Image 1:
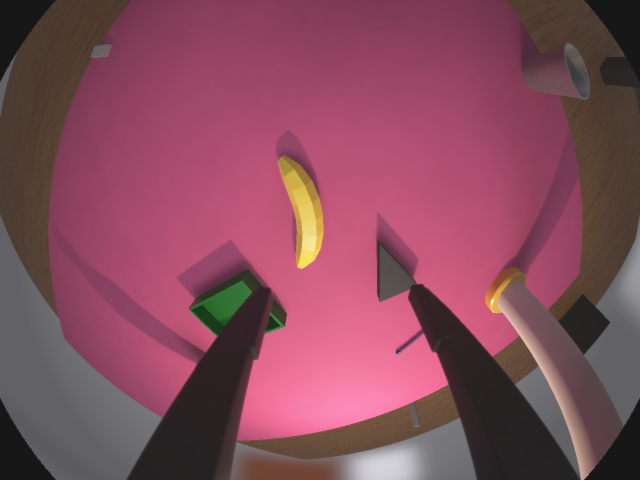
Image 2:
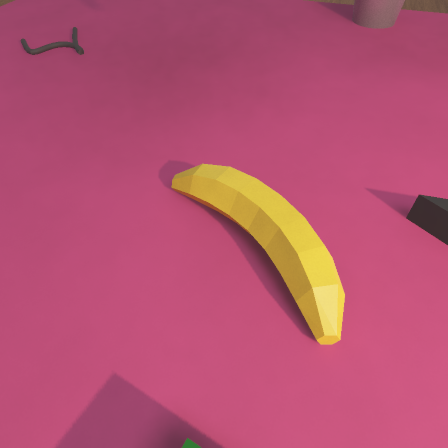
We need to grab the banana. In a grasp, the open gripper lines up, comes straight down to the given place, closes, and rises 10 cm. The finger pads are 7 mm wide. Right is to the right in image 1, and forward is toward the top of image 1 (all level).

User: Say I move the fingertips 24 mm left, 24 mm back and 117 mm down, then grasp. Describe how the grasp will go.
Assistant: The fingers miss it, and close on air.

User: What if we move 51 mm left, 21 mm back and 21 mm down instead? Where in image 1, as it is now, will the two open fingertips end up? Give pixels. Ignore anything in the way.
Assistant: (210, 294) and (313, 299)

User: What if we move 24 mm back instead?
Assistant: (277, 326) and (399, 322)

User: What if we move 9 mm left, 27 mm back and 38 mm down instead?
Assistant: (274, 290) and (373, 289)

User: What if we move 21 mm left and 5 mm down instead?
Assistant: (237, 287) and (369, 287)

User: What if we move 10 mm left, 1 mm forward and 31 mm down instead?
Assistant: (266, 261) and (378, 260)

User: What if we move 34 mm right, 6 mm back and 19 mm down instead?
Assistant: (337, 282) and (444, 277)

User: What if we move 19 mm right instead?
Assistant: (308, 295) and (438, 289)

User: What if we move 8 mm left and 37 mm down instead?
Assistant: (270, 258) and (379, 257)
